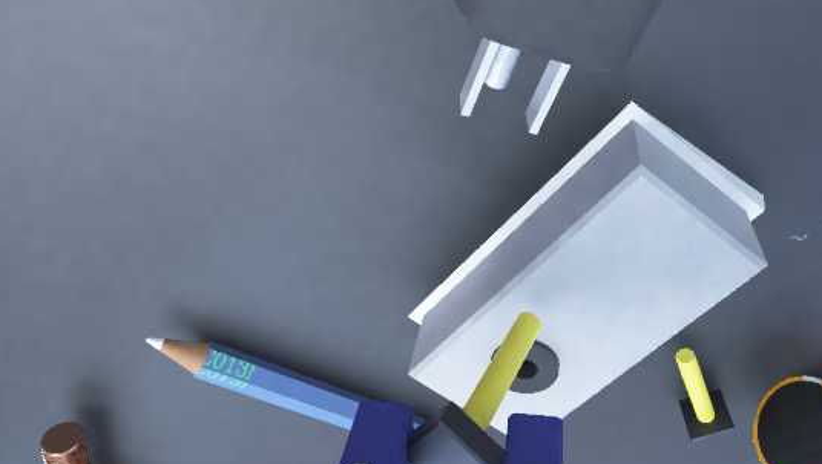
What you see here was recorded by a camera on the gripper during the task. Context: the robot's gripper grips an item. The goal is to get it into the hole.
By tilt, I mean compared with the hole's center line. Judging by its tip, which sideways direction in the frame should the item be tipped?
Left
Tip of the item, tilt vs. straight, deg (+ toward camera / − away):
-2.4°
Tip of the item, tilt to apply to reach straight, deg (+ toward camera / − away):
2.4°
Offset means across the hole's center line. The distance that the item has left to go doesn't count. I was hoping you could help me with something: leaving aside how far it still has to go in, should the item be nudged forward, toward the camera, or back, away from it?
back
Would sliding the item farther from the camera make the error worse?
No
